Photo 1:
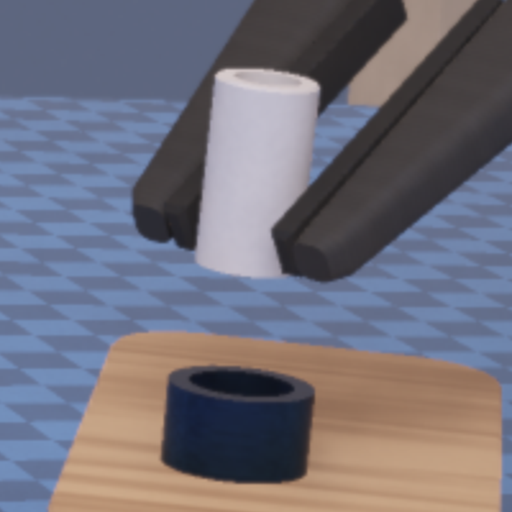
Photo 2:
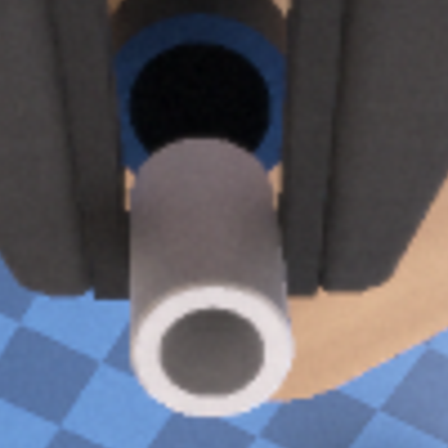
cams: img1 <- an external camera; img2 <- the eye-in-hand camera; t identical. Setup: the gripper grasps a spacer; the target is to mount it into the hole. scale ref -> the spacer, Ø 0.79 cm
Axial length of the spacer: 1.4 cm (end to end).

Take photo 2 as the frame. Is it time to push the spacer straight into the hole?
Not yet. Shift the spacer 0.8 mm nearer to the camera. Then push it straight in.
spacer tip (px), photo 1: (246, 265)
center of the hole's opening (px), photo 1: (241, 383)
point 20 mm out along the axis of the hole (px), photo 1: (266, 125)
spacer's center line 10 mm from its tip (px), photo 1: (261, 135)
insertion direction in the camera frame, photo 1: [-0.10, 0.94, 0.32]
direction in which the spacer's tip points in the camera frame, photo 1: [-0.12, 0.94, 0.33]
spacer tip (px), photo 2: (202, 205)
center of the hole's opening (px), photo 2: (200, 109)
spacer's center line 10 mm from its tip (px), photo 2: (209, 305)
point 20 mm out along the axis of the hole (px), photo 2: (204, 298)
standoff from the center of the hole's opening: 9.3 mm
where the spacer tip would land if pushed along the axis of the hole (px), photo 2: (200, 123)
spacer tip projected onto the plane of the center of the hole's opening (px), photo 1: (235, 385)
